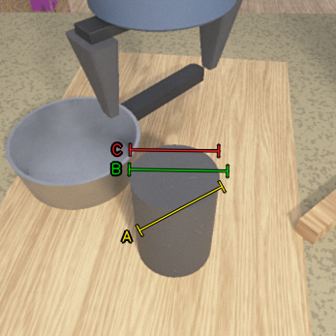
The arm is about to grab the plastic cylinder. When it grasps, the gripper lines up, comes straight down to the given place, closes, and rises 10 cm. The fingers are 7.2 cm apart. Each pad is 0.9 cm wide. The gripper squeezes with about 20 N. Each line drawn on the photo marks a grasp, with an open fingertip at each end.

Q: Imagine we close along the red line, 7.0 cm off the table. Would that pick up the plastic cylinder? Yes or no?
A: No
